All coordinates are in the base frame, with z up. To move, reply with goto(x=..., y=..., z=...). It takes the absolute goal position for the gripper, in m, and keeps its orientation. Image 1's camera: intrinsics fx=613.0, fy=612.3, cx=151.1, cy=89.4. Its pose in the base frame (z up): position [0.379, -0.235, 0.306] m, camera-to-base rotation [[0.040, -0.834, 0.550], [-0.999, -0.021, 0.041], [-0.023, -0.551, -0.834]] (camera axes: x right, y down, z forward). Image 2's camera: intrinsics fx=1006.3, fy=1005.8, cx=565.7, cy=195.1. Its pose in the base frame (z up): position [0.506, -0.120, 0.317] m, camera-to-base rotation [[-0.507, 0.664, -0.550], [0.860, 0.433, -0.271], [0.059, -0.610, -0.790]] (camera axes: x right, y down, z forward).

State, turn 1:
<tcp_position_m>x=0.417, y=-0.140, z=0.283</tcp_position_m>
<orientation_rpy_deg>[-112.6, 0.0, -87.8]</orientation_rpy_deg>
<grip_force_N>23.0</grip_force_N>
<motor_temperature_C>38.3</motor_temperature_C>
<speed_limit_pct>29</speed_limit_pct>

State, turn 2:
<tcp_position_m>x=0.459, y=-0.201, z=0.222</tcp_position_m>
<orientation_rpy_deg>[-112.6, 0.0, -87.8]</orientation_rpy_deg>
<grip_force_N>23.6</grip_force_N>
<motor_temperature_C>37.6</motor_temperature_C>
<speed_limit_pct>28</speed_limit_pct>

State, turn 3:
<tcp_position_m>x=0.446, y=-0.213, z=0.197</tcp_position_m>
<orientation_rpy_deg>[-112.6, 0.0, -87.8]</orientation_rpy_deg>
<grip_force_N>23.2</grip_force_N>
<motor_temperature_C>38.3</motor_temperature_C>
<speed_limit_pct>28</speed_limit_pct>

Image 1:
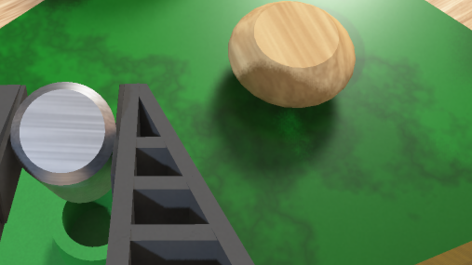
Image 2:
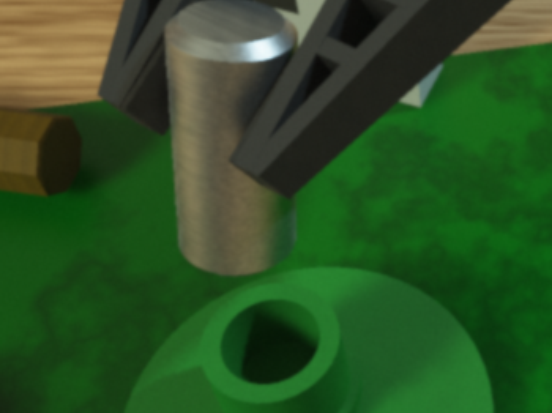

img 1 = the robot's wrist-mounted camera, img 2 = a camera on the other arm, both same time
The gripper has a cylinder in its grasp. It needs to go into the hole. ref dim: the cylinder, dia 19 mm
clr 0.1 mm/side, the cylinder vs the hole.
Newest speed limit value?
28%
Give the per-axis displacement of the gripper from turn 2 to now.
x=-0.013, y=-0.012, z=-0.025
